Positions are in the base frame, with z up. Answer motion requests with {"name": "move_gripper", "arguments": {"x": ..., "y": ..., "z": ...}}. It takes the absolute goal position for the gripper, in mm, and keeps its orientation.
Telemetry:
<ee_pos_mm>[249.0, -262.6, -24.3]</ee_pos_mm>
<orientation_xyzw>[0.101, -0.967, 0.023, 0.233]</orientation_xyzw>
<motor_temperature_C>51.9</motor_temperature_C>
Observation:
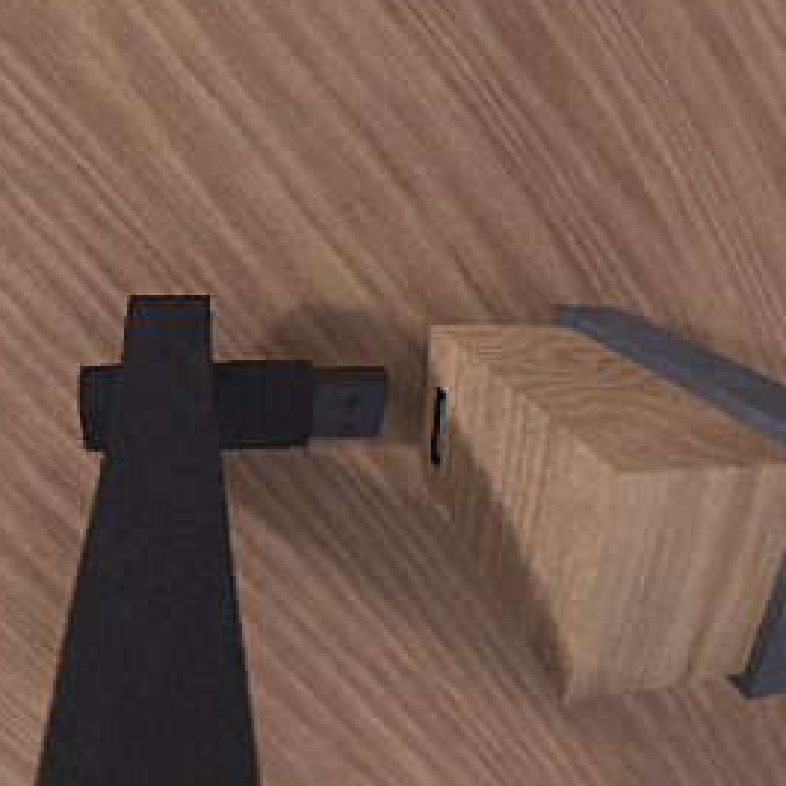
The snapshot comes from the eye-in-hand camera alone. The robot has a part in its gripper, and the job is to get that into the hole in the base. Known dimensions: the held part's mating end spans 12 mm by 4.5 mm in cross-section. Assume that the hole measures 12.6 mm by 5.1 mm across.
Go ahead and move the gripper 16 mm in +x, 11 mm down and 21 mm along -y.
{"name": "move_gripper", "arguments": {"x": 265.0, "y": -283.6, "z": -35.3}}
